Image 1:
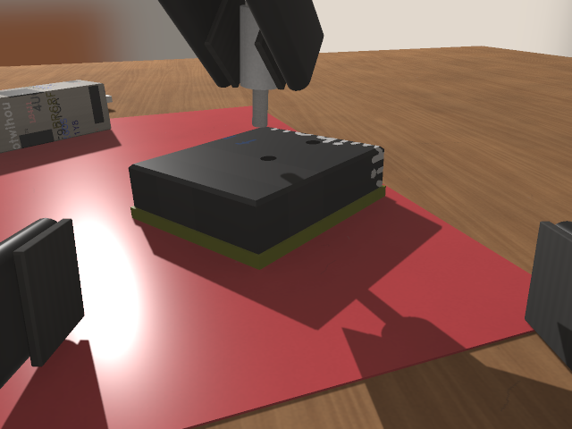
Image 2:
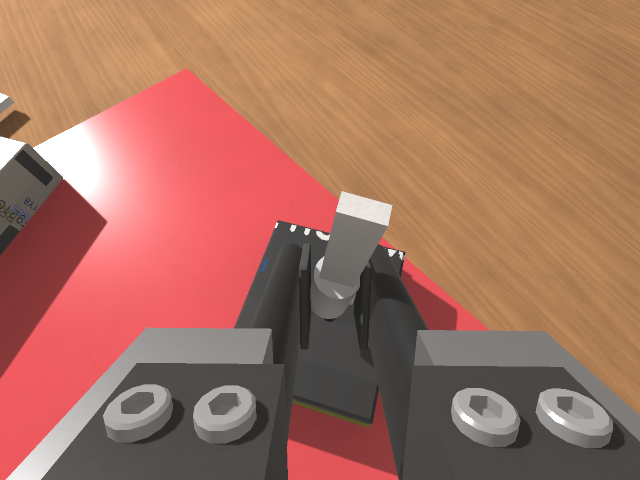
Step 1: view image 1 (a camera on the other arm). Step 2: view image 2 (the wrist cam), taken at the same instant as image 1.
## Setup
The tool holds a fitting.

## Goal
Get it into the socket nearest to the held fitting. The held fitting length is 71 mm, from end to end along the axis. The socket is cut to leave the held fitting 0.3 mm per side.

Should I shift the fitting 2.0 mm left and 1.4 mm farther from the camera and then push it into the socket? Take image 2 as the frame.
Not yet. That move goes the wrong way. Swing the fitting's top 5.4 degrees left and 2.2 degrees farther from the camera, pivoting on its lower end. Shift the fitting 2.0 mm right and 1.4 mm farther from the camera. Then push it straight in.
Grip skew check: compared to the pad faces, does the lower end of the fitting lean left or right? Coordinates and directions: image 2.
left
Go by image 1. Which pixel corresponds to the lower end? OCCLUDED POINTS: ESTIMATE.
[259, 125]
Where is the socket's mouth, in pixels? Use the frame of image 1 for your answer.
[268, 158]
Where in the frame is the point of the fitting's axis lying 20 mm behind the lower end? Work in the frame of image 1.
[261, 63]
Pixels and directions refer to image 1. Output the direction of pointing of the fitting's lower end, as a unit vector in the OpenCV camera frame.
[-0.04, 0.89, 0.46]
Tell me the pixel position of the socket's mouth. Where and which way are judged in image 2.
[329, 314]
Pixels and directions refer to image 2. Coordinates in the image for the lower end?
[324, 309]
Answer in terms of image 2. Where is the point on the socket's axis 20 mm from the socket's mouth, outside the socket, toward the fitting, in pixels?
[330, 298]
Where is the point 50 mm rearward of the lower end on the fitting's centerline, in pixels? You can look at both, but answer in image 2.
[345, 255]
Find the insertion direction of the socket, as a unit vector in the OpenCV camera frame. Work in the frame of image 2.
[0.00, 0.47, 0.88]
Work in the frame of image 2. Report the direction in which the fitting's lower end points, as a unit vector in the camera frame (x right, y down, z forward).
[-0.09, 0.43, 0.90]
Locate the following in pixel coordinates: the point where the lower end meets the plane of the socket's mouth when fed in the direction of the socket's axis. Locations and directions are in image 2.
[324, 317]
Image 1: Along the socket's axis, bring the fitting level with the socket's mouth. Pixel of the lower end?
[261, 158]
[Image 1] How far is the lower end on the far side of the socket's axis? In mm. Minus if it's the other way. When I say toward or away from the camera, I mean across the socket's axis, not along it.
-0.3
